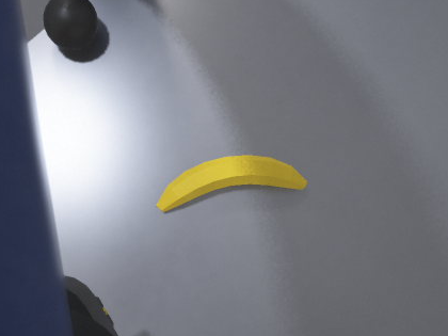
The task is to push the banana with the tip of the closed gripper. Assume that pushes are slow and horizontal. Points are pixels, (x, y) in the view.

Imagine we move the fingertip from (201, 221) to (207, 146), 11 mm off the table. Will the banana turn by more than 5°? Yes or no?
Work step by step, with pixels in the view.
In the view, it goes mostly up.
The center of mass is at (230, 177).
The push's line passes left of the center of mass.
Pushing up, left of the center of mass, turns it clockwise.
Answer: Yes
